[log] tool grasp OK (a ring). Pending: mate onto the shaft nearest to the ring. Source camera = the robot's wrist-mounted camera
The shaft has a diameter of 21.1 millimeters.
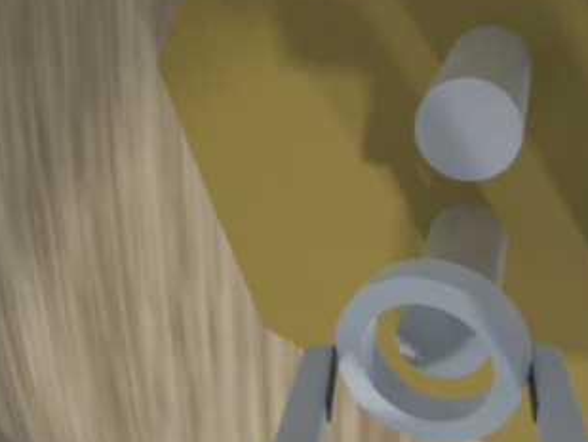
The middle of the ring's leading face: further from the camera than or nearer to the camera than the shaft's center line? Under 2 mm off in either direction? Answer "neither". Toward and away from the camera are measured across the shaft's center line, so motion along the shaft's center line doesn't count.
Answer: nearer

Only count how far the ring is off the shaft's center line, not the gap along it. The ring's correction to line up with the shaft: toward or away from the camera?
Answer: Away

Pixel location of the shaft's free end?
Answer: (443, 338)

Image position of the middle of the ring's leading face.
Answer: (438, 343)

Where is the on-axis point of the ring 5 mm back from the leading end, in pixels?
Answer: (431, 356)

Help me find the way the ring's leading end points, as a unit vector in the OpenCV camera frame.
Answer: [0.31, -0.39, 0.87]

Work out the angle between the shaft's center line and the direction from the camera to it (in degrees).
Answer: 34°

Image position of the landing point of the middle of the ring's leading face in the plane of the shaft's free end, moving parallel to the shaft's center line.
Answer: (442, 327)
